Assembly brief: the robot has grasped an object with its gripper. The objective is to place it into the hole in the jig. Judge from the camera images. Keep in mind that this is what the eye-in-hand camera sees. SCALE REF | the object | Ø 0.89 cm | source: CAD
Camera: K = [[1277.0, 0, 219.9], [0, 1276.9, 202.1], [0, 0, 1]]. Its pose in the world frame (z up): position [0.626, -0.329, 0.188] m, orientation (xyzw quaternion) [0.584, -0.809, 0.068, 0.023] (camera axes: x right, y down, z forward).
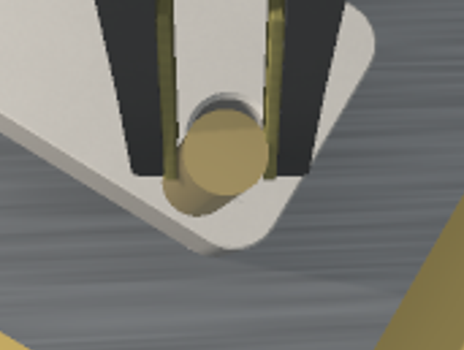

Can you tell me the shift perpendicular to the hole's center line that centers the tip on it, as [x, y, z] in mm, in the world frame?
[5.5, -8.1, 0.0]
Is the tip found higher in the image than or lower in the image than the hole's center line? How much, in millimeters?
7.8 mm lower
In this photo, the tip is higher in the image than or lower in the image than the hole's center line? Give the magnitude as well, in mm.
7.8 mm lower
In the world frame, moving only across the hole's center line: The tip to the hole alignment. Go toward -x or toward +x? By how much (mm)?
5.5 mm +x
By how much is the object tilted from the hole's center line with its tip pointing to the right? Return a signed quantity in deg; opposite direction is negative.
0
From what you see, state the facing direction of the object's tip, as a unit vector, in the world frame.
[0.00, 0.00, -1.00]
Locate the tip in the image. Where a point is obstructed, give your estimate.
(197, 181)
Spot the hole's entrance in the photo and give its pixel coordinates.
(230, 136)
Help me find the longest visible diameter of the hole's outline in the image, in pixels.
78
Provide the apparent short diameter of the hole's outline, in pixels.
76
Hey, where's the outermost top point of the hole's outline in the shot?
(230, 97)
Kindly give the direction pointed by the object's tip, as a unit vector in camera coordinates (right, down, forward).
[-0.11, 0.08, 0.99]
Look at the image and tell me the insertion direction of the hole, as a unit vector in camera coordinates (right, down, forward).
[-0.12, 0.08, 0.99]
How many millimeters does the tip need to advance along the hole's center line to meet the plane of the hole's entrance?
Can't tell exactly from nearly end-on: about 7 to 26 mm. A look from the side would help.
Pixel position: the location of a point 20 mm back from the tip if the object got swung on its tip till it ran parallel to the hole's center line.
(214, 163)
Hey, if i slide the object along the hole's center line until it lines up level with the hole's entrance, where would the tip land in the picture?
(187, 191)
